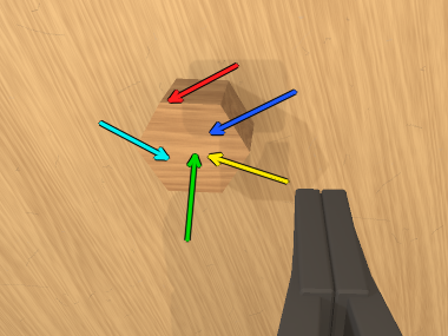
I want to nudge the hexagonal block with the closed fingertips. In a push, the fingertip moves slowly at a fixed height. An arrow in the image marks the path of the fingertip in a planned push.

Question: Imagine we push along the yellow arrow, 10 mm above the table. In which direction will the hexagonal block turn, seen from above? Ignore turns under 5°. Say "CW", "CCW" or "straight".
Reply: CW
